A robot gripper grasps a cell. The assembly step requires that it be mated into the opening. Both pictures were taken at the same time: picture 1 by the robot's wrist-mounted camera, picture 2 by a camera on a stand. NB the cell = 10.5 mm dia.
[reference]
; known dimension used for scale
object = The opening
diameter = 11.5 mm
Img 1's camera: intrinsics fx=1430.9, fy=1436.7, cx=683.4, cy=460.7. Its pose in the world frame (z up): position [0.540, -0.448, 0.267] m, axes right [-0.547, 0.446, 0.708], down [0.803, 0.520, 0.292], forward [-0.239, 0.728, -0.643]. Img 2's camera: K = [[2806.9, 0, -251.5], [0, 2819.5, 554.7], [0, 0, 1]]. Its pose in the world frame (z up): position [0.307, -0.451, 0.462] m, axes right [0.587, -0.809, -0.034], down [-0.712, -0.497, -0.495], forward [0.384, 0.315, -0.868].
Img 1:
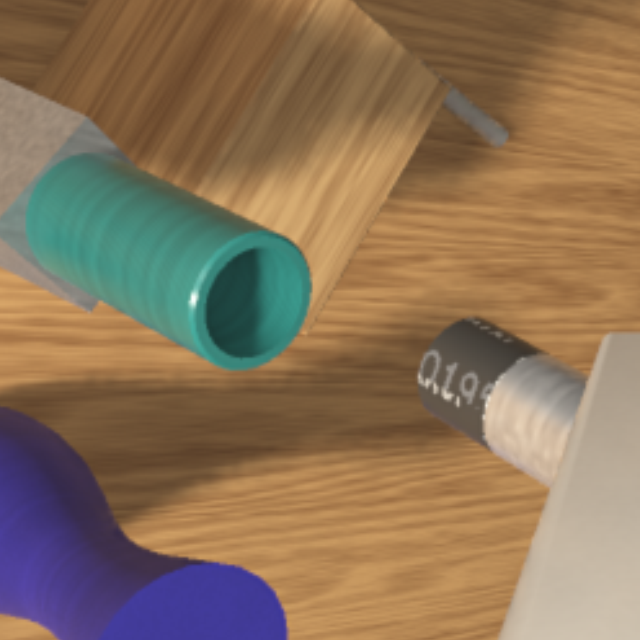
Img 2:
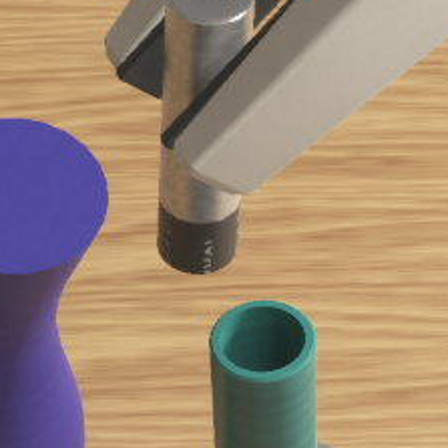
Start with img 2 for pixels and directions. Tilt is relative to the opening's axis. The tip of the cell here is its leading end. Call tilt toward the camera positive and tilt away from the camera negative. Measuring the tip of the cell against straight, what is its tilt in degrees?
+2°

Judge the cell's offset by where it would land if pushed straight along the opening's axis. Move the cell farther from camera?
Yes

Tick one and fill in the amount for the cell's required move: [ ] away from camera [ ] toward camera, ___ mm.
Away from camera, 0.9 mm

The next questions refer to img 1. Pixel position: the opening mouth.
[255, 303]

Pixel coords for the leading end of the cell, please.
[459, 367]

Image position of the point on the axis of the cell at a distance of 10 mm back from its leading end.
[528, 407]

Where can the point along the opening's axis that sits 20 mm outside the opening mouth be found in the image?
[389, 372]

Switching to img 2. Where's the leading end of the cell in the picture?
[197, 246]

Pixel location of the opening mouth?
[262, 338]

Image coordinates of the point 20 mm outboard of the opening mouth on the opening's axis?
[259, 242]

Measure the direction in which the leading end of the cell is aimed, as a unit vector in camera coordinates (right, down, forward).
[0.09, 0.60, 0.80]

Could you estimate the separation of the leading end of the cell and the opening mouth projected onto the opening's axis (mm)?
20.9

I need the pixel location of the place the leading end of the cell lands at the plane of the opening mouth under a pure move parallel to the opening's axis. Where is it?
[202, 347]

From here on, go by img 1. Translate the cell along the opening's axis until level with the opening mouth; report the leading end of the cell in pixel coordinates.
[320, 298]

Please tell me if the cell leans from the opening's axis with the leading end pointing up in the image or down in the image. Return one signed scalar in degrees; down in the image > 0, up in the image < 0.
-3
